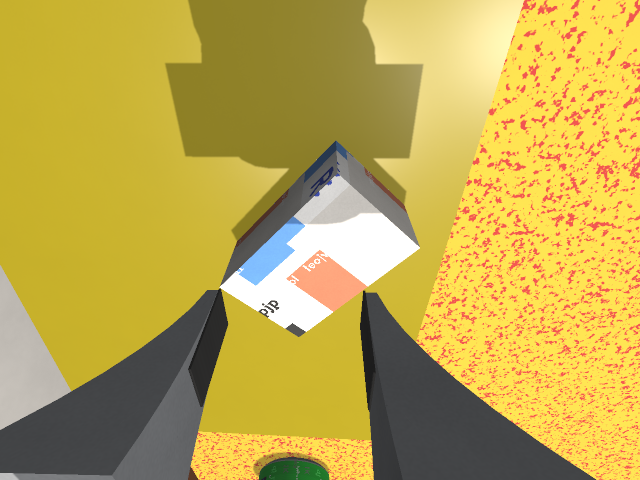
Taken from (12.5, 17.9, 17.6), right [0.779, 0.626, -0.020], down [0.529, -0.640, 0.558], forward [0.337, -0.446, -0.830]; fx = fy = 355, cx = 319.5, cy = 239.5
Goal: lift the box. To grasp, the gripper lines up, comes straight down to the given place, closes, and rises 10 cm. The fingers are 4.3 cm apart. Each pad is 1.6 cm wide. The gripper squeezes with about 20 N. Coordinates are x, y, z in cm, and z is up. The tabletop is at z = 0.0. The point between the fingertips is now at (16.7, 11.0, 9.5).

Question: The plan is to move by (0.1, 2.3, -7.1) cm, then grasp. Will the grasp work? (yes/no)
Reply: no

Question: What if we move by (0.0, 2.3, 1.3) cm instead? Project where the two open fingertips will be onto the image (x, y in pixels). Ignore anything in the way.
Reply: (258, 292) and (427, 295)

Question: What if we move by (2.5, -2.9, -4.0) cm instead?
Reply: (260, 304) and (351, 306)

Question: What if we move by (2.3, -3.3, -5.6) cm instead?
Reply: (258, 286) and (342, 287)
